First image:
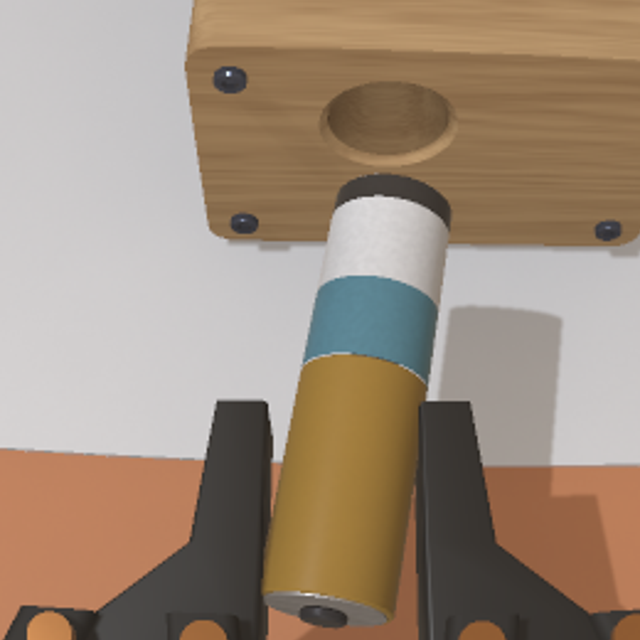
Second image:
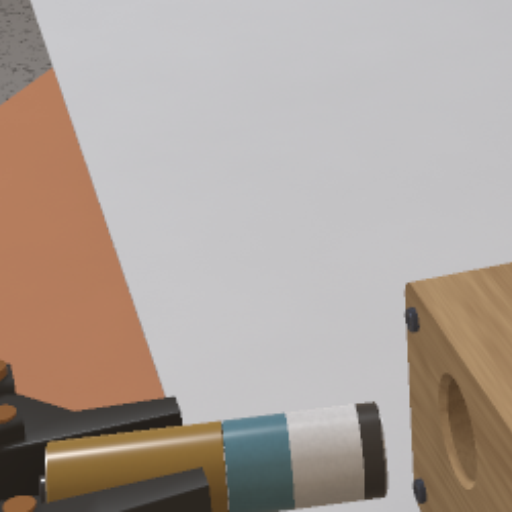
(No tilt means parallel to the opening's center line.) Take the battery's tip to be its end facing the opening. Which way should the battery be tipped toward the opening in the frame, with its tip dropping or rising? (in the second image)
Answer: rising
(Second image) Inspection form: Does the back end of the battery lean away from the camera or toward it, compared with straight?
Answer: The back end leans 8° away from the camera.
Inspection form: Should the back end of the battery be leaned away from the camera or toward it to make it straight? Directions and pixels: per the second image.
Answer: The back end should be leaned 8° toward the camera.
